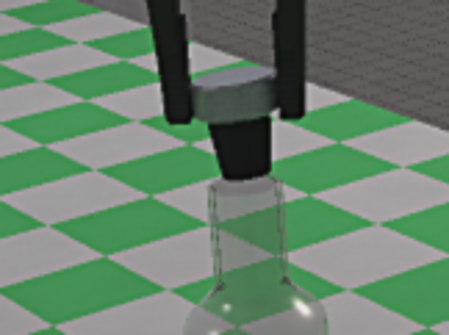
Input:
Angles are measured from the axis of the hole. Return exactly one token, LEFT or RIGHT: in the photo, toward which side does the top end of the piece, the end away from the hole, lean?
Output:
LEFT

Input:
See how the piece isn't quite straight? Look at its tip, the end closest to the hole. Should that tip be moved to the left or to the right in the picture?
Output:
Left

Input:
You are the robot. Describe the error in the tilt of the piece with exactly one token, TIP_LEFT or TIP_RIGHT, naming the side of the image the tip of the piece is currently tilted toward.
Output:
TIP_RIGHT

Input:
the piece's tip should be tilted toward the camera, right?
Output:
no

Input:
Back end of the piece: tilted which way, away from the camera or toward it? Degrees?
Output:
Away from the camera, 4.6°

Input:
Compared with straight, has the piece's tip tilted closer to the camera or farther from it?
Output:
Closer to the camera.
